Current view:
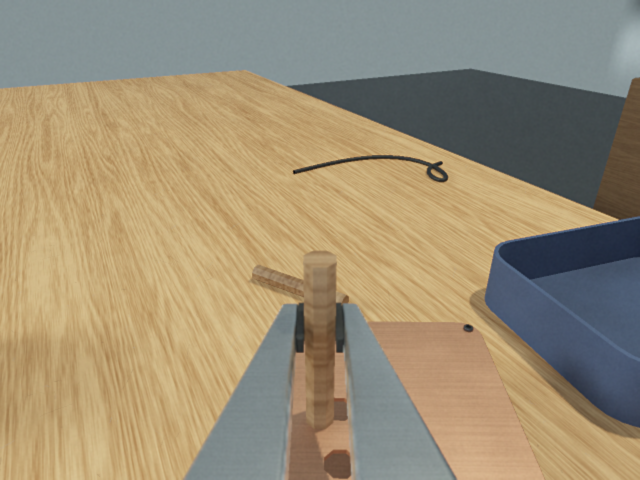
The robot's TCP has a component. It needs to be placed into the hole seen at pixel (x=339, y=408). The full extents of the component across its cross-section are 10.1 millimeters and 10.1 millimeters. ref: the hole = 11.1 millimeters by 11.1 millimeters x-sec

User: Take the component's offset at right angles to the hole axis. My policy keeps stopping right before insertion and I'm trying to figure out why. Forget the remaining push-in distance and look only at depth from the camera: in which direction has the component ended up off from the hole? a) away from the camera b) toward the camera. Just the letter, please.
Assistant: b
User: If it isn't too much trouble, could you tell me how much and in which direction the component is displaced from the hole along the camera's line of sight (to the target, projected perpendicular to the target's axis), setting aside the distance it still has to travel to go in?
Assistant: 5 mm toward the camera
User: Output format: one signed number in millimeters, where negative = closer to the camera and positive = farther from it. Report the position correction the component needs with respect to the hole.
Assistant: 5
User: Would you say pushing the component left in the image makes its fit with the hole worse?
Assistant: Yes
